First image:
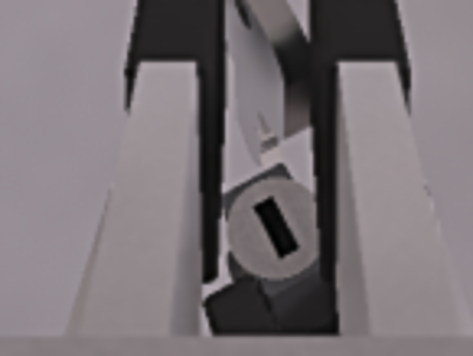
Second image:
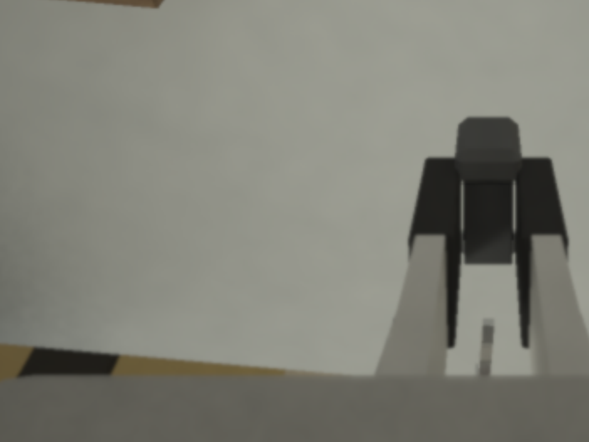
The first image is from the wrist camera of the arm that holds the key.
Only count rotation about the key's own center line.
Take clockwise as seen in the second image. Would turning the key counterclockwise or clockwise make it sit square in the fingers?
Counterclockwise

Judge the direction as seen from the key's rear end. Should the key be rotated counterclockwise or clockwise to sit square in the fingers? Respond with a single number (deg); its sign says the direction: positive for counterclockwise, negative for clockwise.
-27

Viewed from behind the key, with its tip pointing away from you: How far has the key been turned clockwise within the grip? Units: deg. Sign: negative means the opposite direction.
-27
